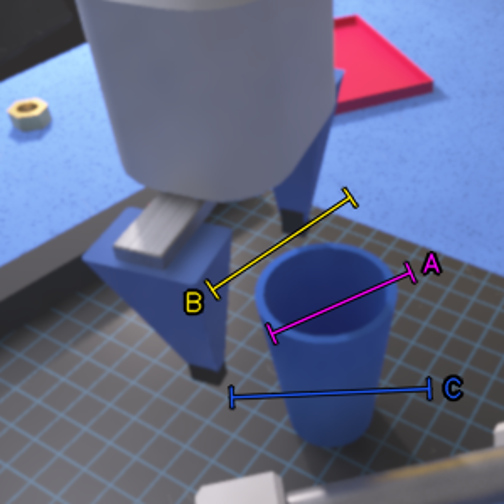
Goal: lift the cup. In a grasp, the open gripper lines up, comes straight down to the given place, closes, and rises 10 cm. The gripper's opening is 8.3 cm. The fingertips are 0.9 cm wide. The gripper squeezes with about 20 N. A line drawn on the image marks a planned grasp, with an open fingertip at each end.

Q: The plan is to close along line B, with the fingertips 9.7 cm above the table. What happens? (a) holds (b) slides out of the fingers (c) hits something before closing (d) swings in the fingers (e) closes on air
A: e
